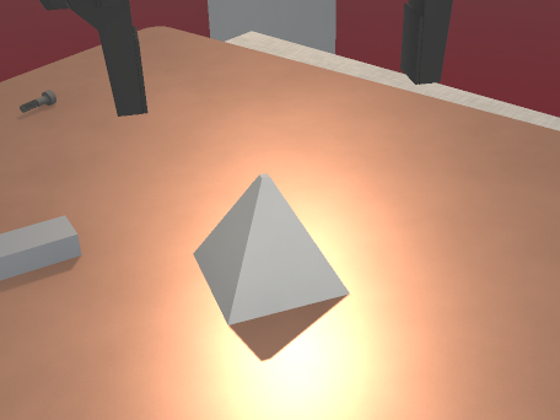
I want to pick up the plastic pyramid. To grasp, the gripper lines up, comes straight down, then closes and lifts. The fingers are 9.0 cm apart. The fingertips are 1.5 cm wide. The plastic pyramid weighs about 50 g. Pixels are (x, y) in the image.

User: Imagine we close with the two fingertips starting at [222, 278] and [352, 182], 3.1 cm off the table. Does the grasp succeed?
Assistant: No
